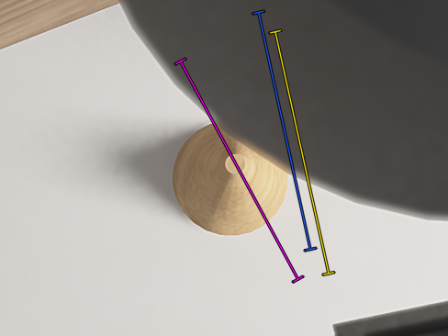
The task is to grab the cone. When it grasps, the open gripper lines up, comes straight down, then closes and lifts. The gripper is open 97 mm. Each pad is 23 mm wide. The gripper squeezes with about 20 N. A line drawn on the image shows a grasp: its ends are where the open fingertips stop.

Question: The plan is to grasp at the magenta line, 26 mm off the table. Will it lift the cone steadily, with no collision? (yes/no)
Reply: yes
